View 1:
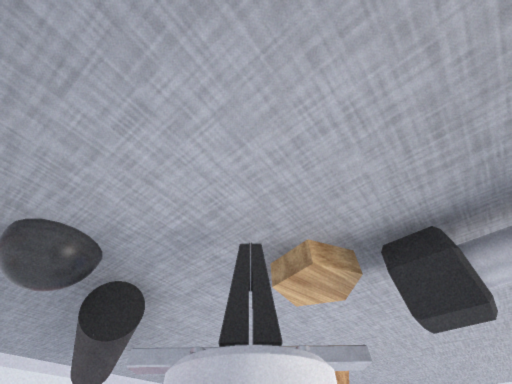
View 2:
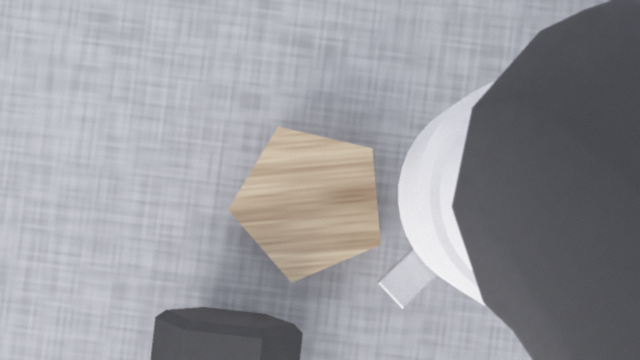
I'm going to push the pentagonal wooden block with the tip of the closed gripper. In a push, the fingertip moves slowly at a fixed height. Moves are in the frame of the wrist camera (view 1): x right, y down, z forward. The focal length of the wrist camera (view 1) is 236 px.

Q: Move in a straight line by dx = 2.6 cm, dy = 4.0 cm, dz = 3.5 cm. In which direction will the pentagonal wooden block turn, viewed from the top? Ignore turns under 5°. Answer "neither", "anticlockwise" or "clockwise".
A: anticlockwise

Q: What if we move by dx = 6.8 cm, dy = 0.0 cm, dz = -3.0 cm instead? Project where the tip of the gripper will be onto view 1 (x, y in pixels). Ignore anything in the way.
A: [409, 264]

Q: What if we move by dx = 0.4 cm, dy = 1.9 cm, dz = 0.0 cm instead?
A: [258, 283]

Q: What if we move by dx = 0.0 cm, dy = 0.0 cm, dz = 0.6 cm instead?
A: [250, 245]

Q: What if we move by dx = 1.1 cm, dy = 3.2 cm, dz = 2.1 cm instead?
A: [268, 289]
